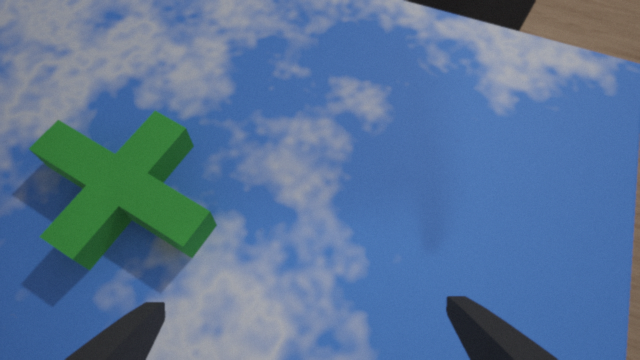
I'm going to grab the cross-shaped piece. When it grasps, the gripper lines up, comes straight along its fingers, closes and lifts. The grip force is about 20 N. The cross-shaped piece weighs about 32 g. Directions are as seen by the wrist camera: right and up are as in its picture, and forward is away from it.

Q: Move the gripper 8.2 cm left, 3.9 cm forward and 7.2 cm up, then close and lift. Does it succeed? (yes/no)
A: no

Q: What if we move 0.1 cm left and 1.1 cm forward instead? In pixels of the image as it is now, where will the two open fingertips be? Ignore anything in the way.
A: (173, 301) and (436, 295)

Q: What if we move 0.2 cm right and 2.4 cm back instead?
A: (146, 332) and (475, 325)
